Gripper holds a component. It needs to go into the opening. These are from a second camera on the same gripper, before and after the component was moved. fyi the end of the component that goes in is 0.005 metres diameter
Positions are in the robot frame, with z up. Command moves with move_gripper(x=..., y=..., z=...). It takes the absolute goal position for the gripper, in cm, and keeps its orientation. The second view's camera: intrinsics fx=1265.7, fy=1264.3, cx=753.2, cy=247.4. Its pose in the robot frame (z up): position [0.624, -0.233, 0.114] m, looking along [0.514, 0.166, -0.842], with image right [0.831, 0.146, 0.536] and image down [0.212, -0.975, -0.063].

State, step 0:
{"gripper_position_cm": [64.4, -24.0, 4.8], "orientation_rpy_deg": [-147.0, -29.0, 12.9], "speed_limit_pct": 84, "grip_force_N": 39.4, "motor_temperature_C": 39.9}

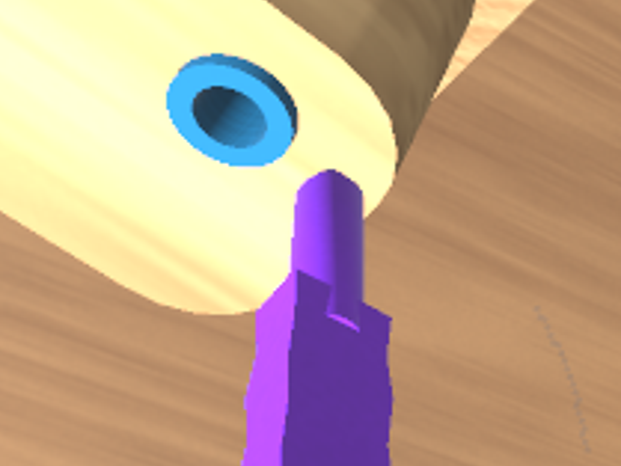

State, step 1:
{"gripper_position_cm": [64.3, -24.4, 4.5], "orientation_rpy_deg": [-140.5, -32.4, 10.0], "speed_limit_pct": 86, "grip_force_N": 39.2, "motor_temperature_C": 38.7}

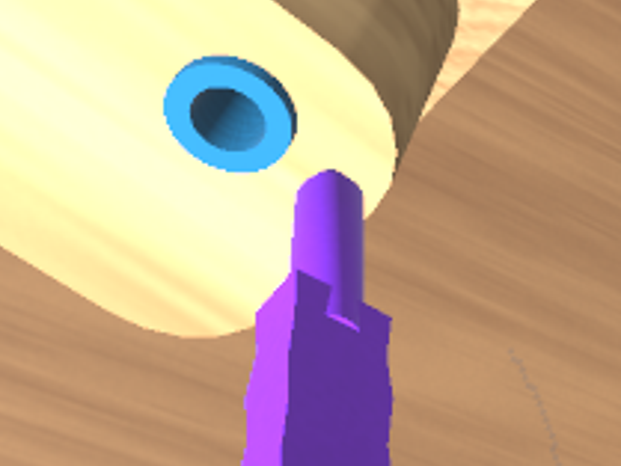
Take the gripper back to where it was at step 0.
move_gripper(x=64.4, y=-24.0, z=4.8)

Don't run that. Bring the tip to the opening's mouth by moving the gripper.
move_gripper(x=63.5, y=-24.1, z=4.3)
